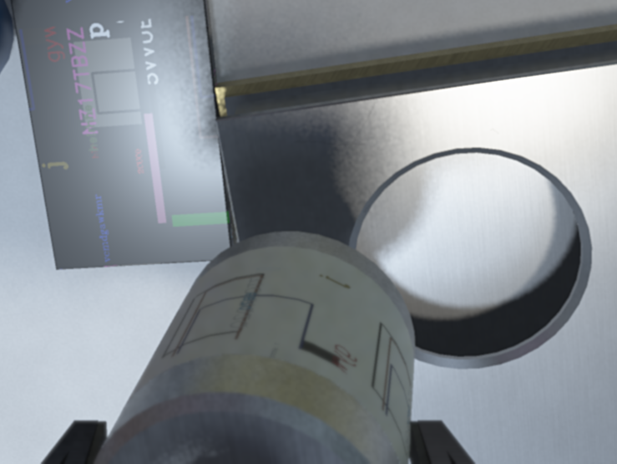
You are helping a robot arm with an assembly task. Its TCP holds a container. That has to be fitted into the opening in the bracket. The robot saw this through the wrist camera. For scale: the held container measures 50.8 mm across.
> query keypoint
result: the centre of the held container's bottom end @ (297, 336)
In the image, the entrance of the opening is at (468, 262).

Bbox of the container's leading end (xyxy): [193, 236, 405, 428]
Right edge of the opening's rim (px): (583, 248)
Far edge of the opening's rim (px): (478, 361)
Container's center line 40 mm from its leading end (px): (265, 442)
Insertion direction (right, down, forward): [0.07, -0.31, 0.95]
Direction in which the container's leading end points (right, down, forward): [0.18, -0.32, 0.93]
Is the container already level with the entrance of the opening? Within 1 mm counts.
No
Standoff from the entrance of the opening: 35.2 mm
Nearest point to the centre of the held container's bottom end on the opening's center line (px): (490, 329)
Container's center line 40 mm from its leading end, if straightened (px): (290, 443)
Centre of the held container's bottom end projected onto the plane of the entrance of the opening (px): (301, 268)
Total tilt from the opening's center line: 6.4°
